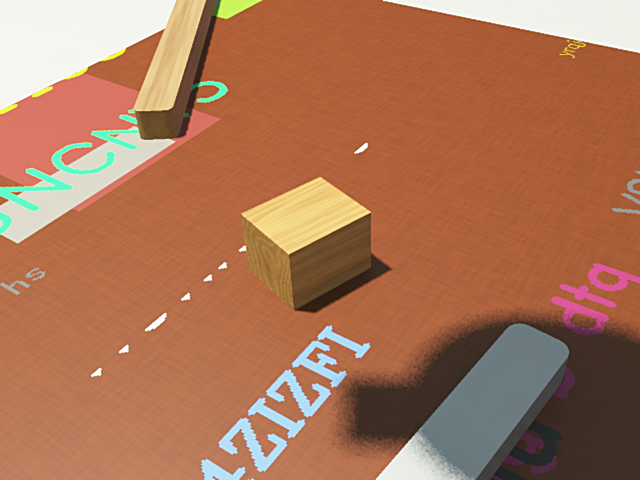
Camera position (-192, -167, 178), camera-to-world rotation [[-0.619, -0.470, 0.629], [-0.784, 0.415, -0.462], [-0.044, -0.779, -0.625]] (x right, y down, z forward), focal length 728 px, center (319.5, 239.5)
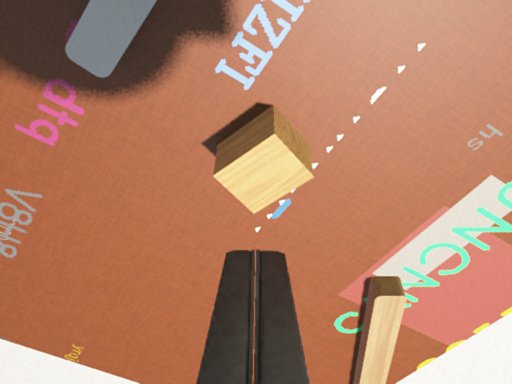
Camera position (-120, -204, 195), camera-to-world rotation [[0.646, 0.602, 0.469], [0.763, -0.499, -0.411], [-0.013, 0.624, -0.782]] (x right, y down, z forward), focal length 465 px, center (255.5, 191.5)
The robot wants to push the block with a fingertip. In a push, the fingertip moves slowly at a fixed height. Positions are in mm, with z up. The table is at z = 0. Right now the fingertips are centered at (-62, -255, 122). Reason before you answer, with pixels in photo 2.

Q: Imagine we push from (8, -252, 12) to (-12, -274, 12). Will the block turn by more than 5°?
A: Center of mass: (263, 160)
Path: (358, 164) to (294, 161)
The line of the push goes through the center of mass.
That leaves almost no lever to turn it.
Answer: No.
